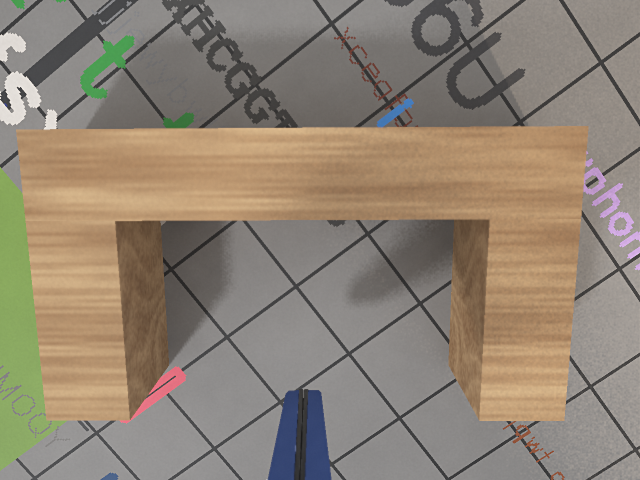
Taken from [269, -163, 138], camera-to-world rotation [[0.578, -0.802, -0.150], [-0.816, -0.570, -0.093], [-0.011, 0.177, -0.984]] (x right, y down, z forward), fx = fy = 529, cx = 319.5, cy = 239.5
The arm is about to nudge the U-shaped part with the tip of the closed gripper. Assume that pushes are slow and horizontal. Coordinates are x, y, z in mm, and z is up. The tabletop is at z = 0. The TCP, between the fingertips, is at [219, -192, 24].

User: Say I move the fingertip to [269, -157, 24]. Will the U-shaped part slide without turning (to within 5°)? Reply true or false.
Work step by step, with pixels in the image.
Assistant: The push goes from [304, 396] to [303, 128].
In the image, it goes mostly up.
The center of mass is at [304, 230]. Projected to the push's height, it's at [303, 236].
The push's line passes through the center of mass.
Pushing up, through the center of mass, slides it with almost no turn.
Answer: true

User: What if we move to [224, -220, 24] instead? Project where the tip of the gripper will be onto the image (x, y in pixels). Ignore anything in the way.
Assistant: [411, 444]

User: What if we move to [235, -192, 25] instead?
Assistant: [343, 345]
